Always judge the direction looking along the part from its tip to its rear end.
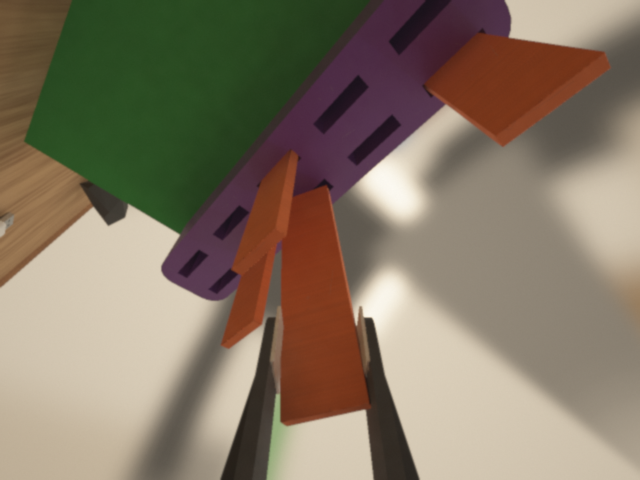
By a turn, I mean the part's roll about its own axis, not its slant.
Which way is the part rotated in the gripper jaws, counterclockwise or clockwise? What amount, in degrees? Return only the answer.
19.3° clockwise
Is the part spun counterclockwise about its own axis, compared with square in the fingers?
No
